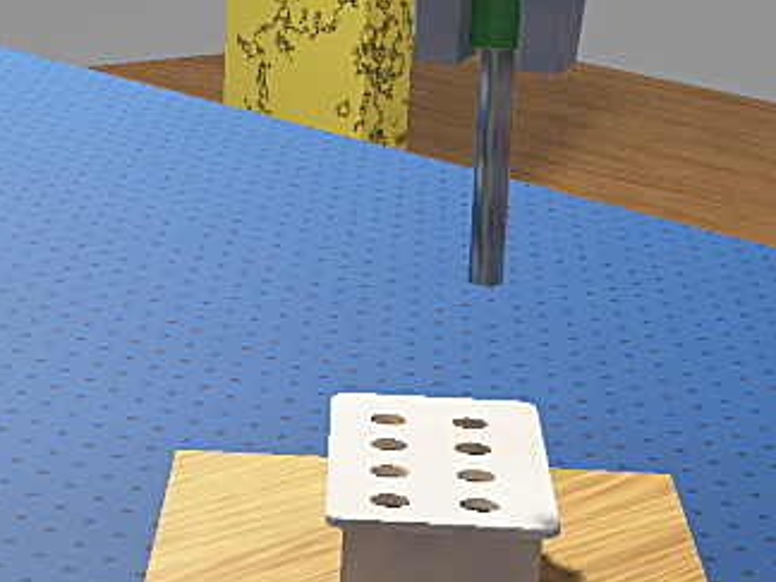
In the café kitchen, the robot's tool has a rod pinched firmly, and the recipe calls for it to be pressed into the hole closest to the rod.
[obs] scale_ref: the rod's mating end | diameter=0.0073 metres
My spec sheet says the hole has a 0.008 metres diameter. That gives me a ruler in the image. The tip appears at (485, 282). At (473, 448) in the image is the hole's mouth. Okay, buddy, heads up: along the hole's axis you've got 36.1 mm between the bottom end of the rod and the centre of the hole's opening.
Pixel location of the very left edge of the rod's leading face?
(468, 281)
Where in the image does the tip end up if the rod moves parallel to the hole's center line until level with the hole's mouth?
(473, 448)
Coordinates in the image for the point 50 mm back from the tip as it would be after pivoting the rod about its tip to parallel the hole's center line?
(504, 35)
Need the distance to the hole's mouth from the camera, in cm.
51.8 cm
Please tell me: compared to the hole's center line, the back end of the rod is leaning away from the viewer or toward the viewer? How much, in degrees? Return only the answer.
away, 3°
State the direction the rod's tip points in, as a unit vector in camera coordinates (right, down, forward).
[-0.03, 0.94, 0.35]
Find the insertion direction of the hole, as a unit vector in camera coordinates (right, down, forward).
[-0.05, 0.91, 0.40]
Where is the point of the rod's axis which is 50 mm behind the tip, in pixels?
(500, 33)
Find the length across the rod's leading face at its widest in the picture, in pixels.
35 px
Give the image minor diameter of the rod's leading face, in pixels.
7 px
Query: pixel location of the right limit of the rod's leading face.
(503, 283)
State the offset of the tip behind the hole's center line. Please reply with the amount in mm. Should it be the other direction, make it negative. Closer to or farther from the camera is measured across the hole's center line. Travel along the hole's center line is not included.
0.0
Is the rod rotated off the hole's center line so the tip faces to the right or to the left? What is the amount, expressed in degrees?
right, 1°
